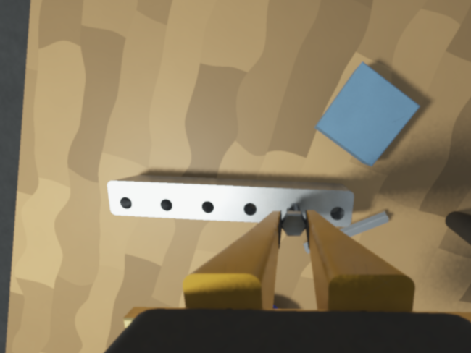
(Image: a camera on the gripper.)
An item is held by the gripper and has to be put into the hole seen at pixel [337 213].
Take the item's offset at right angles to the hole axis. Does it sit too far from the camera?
No.
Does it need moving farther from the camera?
Yes.
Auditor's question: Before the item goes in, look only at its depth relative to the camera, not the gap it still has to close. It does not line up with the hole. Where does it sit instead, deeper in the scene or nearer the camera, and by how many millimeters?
Nearer the camera, 15 mm
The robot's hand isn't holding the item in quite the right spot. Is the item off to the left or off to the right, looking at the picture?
It's off to the left.
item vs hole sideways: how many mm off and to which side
32 mm, left
